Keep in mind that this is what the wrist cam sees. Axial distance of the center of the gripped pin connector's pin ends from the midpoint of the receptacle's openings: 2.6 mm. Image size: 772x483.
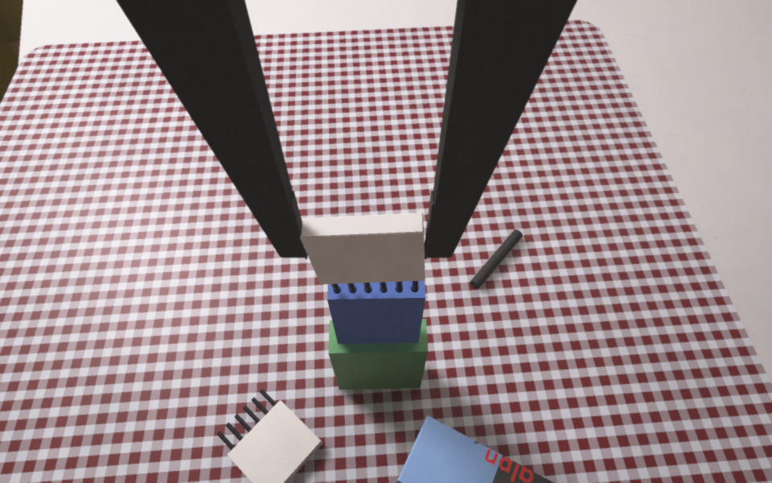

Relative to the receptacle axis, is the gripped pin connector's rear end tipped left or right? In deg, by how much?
Left, 5°
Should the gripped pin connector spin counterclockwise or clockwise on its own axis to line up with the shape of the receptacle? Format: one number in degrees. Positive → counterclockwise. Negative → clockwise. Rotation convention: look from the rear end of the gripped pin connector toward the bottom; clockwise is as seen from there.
1
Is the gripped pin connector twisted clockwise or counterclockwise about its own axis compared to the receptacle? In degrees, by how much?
Clockwise, 1°
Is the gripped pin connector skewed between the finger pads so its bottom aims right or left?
Right
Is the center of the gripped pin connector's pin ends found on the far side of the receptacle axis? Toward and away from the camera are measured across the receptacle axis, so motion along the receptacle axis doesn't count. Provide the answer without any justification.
No
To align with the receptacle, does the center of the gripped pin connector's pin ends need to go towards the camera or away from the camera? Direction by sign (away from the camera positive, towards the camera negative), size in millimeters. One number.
1
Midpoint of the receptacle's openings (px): (376, 289)
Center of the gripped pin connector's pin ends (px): (376, 289)
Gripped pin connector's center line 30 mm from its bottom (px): (365, 241)
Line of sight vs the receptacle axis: 26°
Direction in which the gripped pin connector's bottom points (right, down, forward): [0.08, 0.52, 0.85]
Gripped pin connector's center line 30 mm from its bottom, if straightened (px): (374, 240)
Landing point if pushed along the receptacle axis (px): (376, 293)
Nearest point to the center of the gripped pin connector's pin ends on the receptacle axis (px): (376, 285)
